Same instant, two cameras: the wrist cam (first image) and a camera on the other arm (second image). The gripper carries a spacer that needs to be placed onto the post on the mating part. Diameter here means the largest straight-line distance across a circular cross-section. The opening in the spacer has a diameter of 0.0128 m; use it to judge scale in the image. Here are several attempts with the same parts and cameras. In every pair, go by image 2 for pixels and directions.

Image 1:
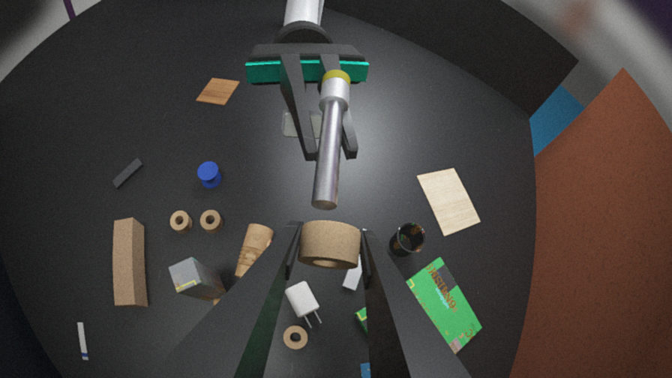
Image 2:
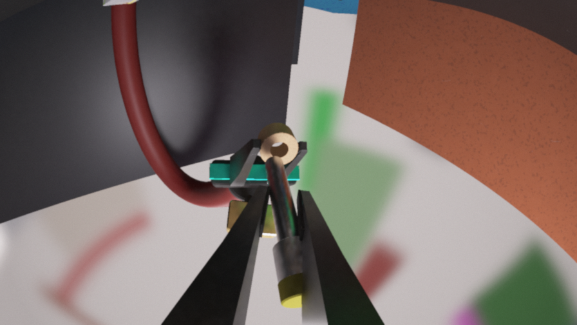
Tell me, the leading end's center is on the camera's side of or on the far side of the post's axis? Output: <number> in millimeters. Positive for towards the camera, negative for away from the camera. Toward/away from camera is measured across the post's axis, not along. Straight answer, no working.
2.3
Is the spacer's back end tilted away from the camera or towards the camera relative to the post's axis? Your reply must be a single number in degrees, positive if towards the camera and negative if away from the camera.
1
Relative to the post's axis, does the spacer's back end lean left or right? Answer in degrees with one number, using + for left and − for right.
2
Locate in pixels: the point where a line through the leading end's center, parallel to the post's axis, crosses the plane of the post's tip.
[281, 159]

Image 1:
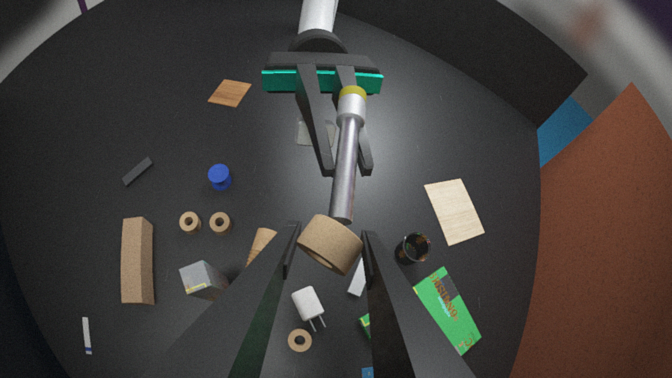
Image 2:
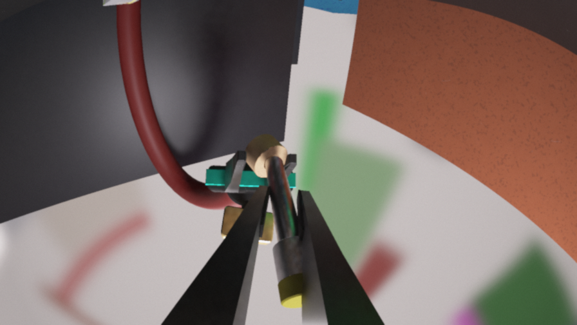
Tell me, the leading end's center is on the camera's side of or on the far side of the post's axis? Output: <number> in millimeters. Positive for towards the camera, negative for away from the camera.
-3.4
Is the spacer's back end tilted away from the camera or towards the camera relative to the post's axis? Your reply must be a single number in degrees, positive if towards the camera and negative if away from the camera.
12
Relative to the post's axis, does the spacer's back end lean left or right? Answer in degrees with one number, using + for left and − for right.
25
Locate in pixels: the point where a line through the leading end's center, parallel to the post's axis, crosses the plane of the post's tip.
[273, 168]

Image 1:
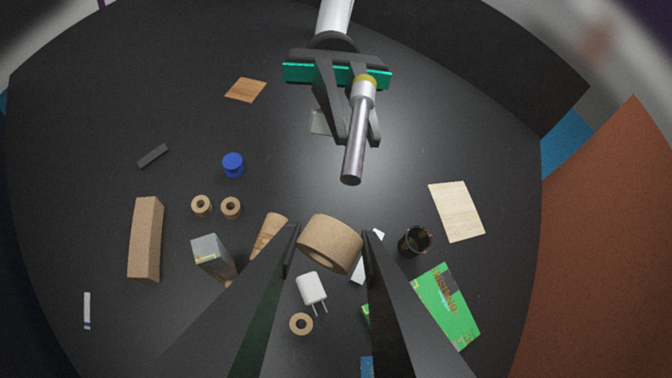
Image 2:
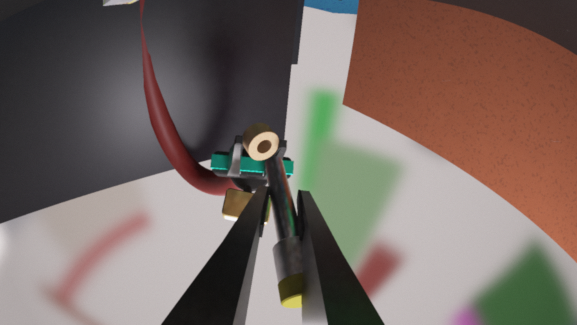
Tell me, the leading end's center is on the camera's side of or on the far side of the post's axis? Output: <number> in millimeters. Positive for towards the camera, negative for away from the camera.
-6.5
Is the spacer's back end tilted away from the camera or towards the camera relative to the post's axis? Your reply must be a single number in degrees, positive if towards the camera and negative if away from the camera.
8
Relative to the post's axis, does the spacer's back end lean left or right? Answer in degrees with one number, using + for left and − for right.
19
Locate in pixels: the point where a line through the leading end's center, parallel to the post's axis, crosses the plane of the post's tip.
[268, 172]

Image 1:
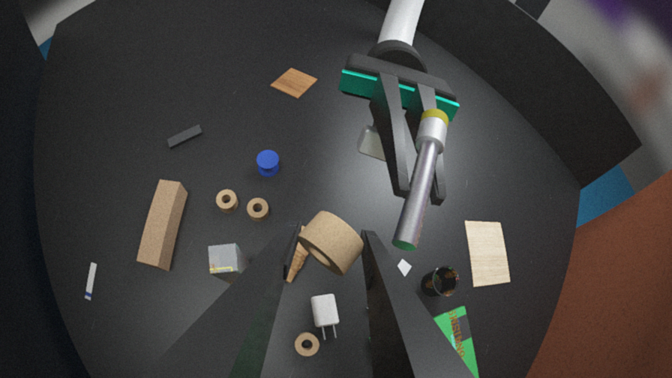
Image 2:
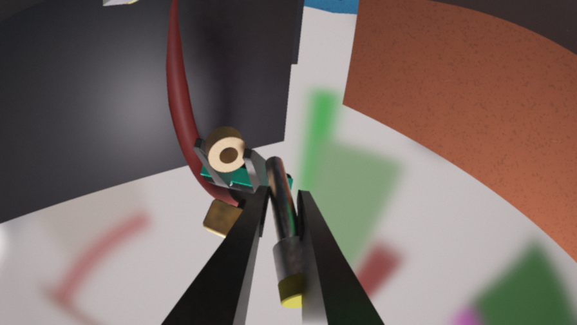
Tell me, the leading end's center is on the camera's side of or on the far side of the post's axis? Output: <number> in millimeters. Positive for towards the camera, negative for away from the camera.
5.7
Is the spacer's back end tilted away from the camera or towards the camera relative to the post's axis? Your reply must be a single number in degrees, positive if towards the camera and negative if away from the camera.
2
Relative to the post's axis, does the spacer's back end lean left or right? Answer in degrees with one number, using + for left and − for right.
17
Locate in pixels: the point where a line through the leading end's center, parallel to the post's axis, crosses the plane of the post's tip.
[228, 159]

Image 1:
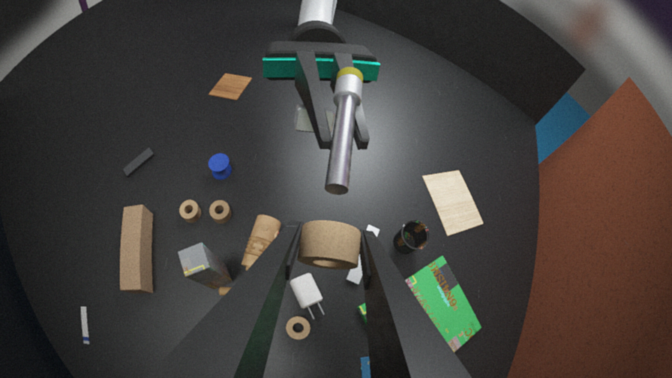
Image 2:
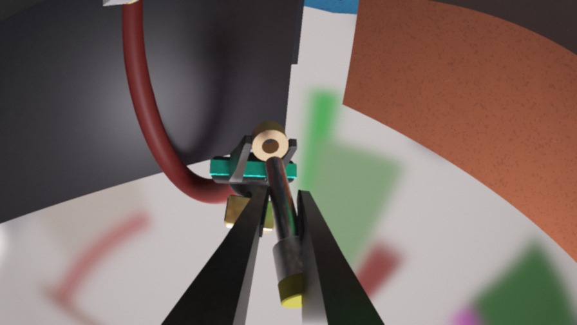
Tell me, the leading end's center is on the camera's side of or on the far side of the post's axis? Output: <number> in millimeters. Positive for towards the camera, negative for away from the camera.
0.0
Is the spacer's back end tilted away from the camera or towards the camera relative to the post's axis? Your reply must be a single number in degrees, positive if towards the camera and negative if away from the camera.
0
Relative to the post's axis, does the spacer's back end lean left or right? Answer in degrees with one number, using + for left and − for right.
0
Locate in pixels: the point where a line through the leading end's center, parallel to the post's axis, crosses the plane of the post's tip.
[274, 163]
